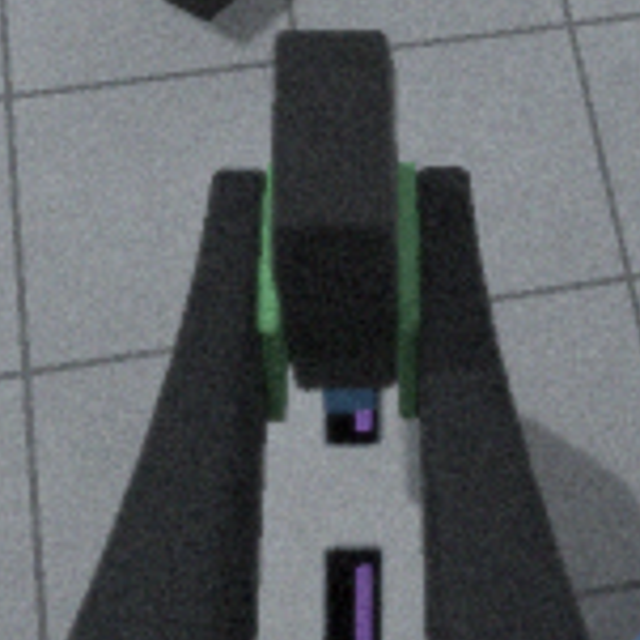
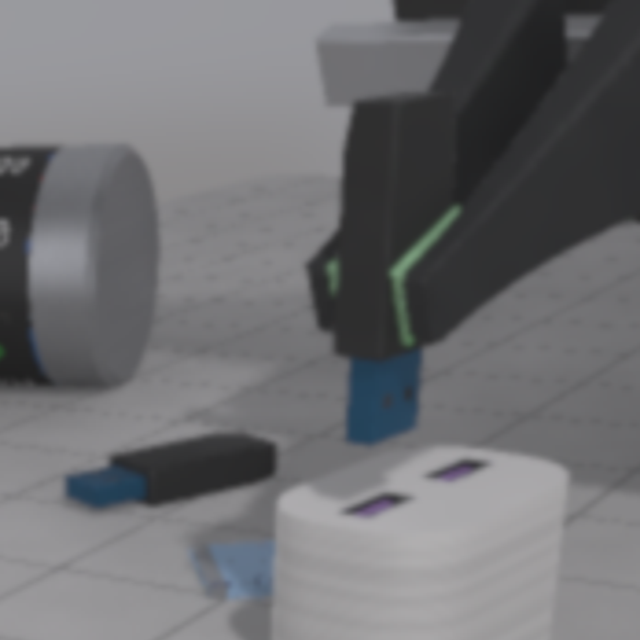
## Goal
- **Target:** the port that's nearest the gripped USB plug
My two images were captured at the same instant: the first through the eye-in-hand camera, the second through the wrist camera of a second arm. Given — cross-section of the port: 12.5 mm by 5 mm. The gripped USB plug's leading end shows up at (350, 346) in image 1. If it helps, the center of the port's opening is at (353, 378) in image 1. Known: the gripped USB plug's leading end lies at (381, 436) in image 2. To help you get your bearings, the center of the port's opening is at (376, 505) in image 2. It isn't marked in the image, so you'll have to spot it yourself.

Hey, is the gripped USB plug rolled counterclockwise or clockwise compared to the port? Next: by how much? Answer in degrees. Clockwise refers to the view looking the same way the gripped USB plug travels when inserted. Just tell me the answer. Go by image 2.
0 deg

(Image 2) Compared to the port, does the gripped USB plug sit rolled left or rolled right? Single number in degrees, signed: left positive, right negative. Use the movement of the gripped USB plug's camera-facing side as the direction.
0

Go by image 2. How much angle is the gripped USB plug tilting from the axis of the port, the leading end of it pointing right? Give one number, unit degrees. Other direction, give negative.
0

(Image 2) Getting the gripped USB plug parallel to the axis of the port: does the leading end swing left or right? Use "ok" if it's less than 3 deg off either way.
ok
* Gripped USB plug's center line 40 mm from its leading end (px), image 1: (333, 153)
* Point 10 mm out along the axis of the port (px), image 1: (350, 346)
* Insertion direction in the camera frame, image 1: [-0.09, 0.40, 0.91]
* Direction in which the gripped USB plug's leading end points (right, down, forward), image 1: [-0.09, 0.40, 0.91]
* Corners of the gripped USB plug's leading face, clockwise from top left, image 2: (343, 443), (390, 425), (418, 429), (371, 447)
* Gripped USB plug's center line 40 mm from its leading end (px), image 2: (401, 131)
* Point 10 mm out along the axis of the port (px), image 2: (381, 436)
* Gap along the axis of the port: 10 mm
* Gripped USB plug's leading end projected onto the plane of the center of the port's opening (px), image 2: (376, 505)
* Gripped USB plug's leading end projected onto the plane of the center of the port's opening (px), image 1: (353, 378)
